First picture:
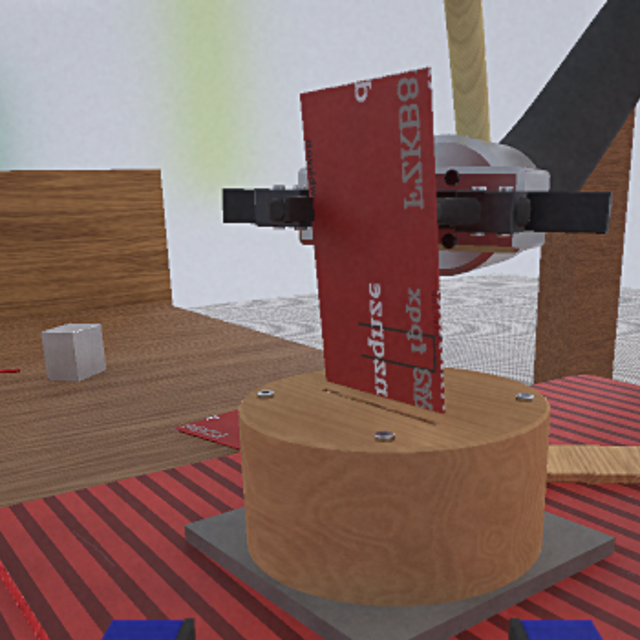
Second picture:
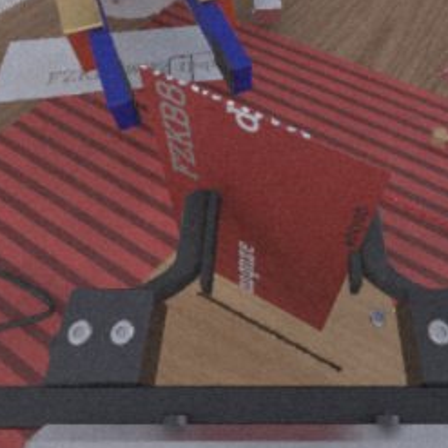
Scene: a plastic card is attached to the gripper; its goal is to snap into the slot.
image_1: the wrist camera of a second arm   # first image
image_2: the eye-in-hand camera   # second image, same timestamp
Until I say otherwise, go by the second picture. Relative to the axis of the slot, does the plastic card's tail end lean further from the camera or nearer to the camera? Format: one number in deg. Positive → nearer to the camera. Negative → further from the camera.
-2
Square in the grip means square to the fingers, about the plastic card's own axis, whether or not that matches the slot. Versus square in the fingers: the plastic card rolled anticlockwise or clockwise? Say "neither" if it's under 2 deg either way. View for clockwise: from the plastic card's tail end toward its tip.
clockwise
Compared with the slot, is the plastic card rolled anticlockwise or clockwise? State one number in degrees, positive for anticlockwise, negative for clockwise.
-1
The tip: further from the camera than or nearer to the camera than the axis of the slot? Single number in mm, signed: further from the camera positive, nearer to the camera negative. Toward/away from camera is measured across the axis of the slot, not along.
11.0
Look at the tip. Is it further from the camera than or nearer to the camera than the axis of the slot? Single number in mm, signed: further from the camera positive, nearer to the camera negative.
11.0
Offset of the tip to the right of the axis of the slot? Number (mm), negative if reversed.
-4.6
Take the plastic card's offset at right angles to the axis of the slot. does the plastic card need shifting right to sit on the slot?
yes
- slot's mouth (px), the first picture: x=376, y=405
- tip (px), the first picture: x=380, y=396
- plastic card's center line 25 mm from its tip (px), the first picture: x=374, y=312
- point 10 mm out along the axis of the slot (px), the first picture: x=376, y=374
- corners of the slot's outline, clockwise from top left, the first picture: x=325, y=390, x=328, y=389, x=436, y=423, x=433, y=424
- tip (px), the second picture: x=250, y=291
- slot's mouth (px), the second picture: x=266, y=328
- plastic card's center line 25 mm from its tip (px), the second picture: x=250, y=258
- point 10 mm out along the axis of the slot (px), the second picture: x=266, y=320
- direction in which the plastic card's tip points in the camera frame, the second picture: [-0.06, 0.66, 0.75]
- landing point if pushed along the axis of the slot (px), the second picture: x=250, y=297
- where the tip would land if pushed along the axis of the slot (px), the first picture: x=380, y=416
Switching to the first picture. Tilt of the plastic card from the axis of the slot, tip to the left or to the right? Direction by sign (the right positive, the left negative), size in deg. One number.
3
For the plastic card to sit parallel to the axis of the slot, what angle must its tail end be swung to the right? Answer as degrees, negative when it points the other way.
3
